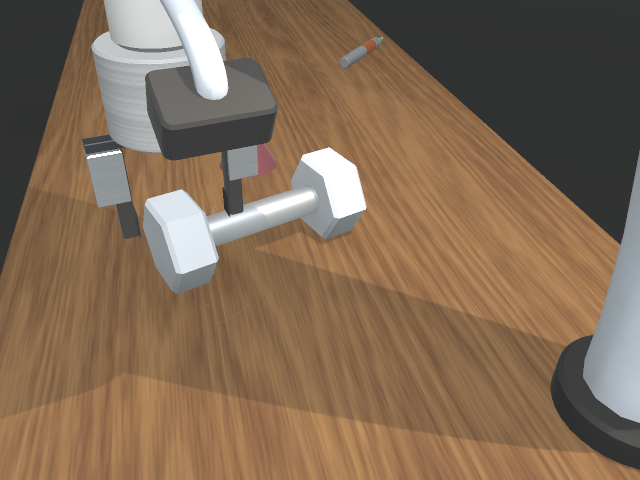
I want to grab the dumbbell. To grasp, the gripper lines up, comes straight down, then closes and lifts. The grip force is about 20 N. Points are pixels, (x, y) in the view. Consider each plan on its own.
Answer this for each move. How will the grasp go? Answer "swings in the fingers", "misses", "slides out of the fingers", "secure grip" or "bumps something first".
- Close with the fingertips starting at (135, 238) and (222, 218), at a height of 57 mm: slides out of the fingers
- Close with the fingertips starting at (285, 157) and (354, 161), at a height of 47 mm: slides out of the fingers
